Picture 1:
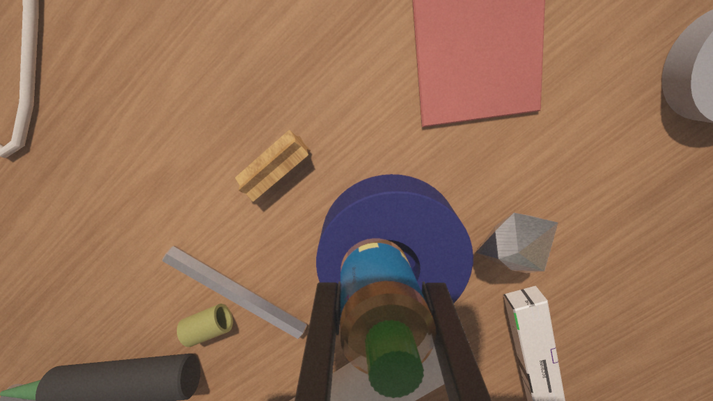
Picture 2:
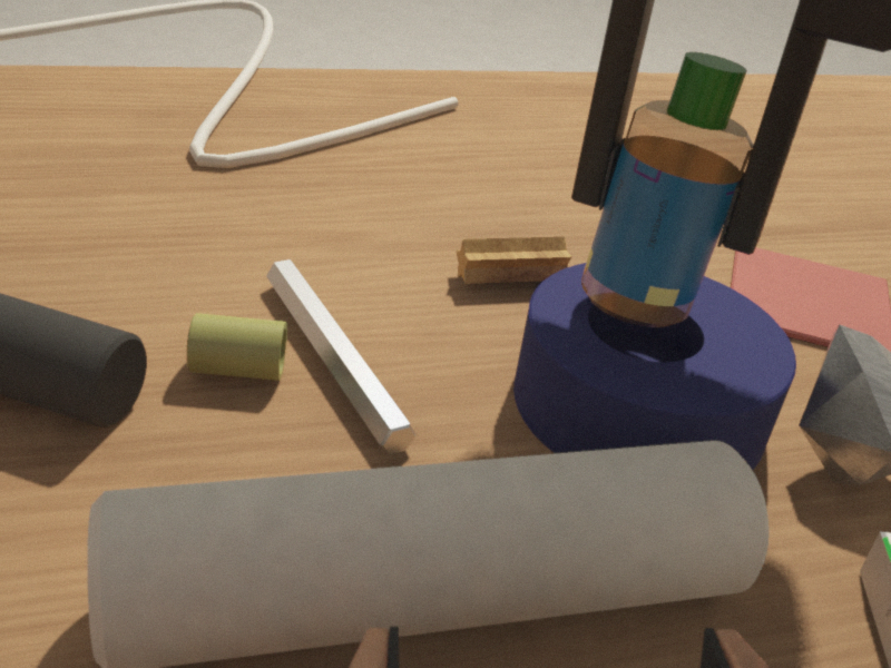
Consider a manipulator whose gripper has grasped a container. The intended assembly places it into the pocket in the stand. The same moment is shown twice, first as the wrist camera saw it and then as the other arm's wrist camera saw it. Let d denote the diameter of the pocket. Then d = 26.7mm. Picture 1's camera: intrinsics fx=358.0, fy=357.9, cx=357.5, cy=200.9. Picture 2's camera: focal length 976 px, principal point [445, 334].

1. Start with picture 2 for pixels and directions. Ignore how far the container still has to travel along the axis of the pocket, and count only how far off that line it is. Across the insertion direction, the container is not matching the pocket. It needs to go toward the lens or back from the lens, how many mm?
Toward the lens, 4 mm.
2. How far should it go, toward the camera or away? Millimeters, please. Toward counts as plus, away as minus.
+4 mm
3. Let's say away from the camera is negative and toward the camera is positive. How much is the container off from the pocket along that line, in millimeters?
-4 mm
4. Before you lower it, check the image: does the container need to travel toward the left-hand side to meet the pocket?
No
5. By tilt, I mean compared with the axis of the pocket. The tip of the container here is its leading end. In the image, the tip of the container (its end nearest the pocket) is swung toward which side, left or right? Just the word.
left
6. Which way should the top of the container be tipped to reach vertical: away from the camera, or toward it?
toward
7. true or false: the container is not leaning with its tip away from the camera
true
